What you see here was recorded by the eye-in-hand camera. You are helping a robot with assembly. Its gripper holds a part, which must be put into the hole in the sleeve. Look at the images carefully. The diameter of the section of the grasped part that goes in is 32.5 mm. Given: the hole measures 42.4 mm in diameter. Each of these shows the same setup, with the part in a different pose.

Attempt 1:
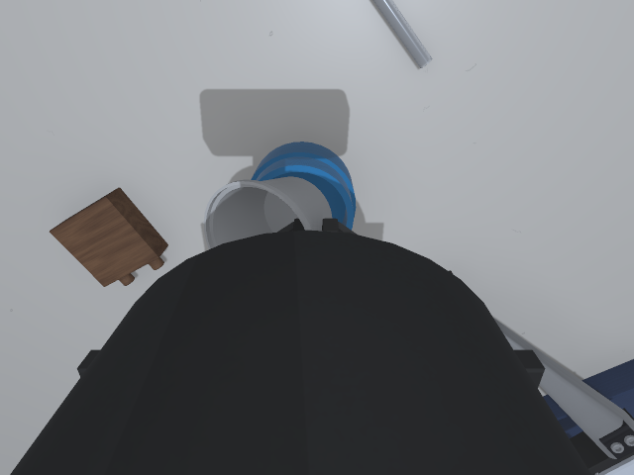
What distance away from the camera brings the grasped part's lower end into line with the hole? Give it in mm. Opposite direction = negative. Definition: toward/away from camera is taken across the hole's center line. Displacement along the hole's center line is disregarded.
+5
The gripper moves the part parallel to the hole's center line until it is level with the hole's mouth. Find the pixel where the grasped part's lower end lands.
(297,207)
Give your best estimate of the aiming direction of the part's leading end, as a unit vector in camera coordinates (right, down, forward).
[0.42, -0.38, 0.82]

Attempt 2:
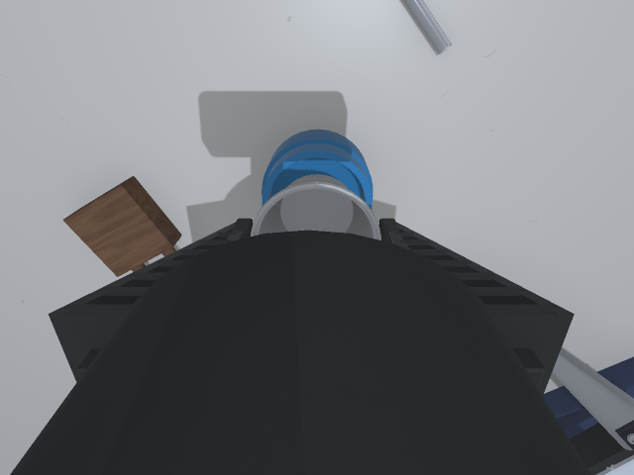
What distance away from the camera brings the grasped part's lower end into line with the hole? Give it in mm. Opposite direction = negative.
0
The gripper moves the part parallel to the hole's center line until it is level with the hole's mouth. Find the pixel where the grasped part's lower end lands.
(317,205)
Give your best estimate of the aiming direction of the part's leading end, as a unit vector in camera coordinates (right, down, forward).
[0.00, -0.45, 0.89]

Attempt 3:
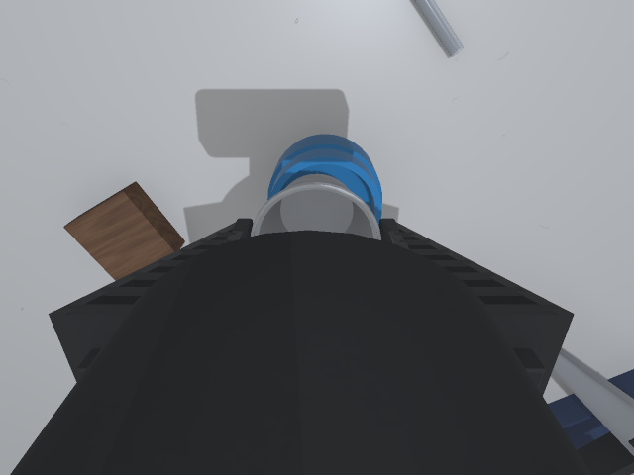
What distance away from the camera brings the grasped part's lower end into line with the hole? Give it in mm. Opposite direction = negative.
+1
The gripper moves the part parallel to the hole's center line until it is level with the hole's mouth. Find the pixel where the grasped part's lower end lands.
(316,209)
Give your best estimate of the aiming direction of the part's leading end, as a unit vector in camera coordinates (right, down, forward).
[0.00, -0.46, 0.89]

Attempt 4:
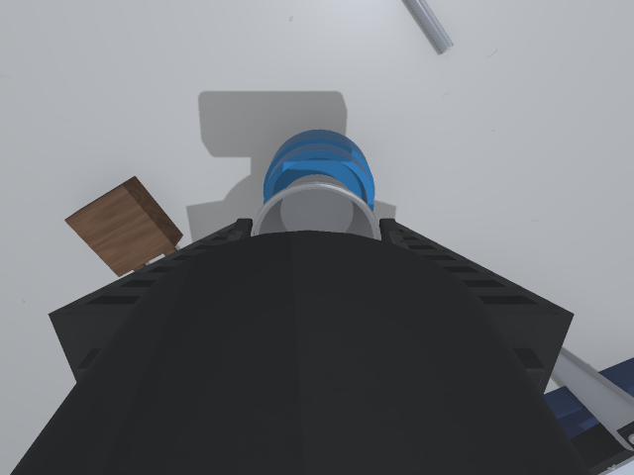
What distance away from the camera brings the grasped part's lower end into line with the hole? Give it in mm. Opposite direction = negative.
0
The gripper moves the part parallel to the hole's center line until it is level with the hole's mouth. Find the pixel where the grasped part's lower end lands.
(317,205)
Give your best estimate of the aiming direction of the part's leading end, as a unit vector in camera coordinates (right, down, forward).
[0.00, -0.45, 0.89]

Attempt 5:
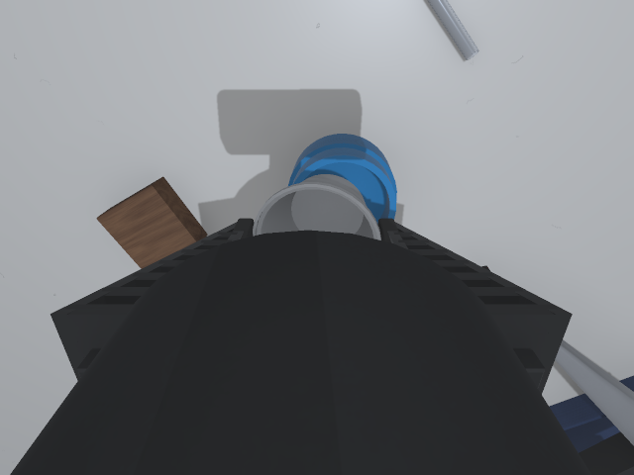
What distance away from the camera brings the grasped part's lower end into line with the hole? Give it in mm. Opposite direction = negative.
+3
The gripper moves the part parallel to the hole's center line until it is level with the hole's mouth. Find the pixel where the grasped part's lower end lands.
(327,202)
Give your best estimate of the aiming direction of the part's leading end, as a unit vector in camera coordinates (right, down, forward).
[0.15, -0.45, 0.88]
